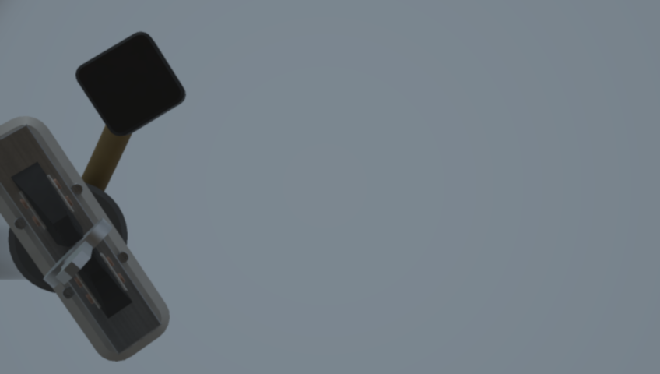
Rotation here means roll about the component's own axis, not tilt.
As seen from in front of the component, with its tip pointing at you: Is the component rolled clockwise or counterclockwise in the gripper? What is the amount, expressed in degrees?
14° counterclockwise
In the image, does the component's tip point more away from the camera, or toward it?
toward
